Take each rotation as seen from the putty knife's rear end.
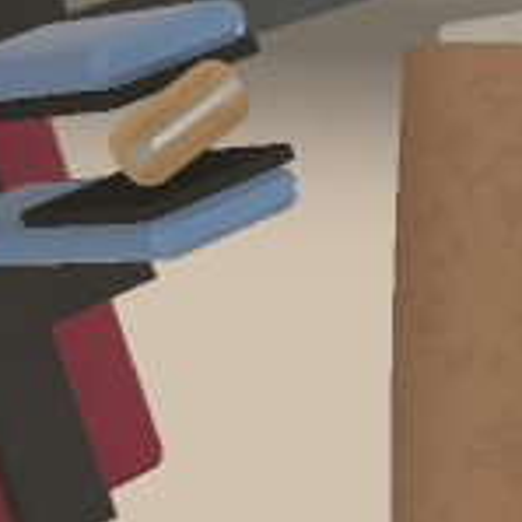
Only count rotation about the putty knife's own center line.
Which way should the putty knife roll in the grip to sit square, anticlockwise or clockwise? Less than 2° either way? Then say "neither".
Anticlockwise
